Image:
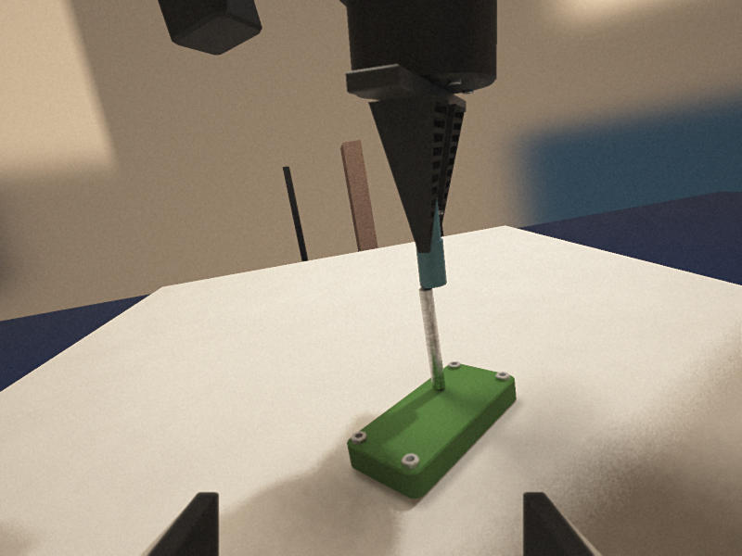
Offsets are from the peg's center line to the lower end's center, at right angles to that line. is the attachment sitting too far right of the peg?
yes
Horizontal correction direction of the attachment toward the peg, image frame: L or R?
L
